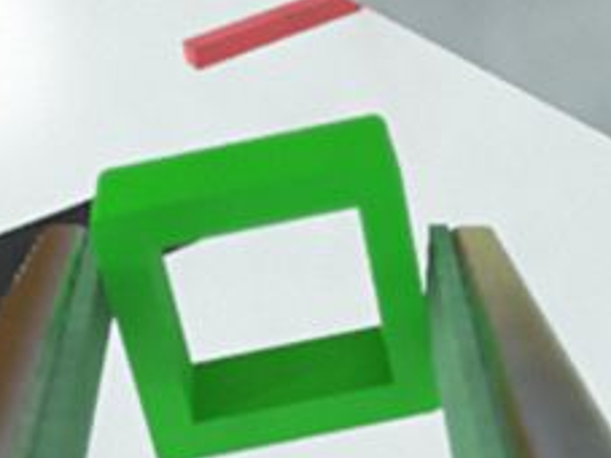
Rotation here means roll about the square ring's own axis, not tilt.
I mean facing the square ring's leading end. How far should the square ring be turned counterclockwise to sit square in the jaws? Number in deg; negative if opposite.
11
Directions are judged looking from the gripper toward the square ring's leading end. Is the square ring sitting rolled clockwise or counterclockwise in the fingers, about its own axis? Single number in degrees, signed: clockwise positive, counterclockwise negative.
-11
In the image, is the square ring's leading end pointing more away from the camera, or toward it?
Away
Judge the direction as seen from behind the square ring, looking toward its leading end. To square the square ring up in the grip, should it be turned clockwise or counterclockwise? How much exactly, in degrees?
Clockwise, 11 deg
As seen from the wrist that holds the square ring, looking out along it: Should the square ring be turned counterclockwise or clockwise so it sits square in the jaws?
Clockwise
